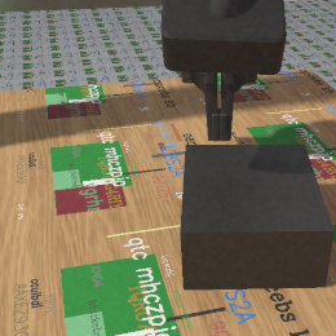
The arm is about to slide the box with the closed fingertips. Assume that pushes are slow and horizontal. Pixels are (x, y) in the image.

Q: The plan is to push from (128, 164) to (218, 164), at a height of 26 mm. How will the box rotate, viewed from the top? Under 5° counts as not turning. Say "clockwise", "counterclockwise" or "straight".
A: clockwise
